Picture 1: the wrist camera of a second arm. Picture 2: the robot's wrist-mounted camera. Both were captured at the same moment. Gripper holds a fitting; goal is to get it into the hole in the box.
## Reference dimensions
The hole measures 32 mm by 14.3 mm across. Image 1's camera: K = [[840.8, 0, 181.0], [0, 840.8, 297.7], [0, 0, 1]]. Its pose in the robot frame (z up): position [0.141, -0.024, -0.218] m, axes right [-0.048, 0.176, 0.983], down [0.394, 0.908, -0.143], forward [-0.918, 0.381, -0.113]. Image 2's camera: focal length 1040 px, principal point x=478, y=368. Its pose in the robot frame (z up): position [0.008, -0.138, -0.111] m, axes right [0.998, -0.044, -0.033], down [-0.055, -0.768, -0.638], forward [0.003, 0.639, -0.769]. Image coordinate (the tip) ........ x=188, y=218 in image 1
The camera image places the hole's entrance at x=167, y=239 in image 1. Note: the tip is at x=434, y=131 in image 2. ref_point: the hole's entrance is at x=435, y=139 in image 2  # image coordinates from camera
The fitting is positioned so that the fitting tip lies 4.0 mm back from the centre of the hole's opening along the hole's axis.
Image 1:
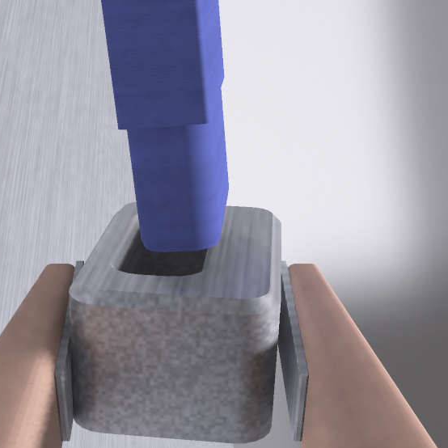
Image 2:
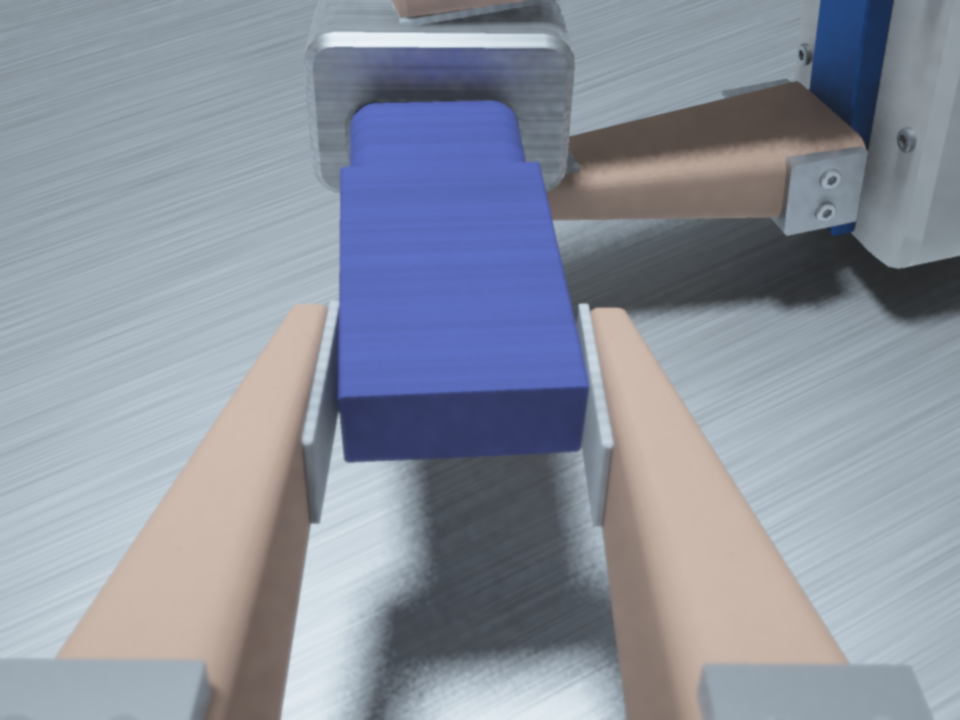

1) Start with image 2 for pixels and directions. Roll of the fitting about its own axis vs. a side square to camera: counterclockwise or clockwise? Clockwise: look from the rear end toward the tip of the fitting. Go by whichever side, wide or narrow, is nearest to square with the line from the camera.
clockwise
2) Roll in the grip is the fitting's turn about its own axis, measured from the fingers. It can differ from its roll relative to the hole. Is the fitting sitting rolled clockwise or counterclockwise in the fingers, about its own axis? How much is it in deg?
0.4° clockwise
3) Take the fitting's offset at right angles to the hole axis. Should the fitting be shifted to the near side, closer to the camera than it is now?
No
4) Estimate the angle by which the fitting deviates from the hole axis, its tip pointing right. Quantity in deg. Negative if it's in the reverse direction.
-3.0
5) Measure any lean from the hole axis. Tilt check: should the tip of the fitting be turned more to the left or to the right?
right
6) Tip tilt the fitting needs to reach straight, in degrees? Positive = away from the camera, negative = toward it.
+6.7°
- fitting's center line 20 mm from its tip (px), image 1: x=176, y=103
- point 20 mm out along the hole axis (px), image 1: x=169, y=125
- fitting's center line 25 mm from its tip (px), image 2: x=442, y=213
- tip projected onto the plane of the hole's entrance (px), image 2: x=433, y=121
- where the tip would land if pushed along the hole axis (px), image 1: x=188, y=240
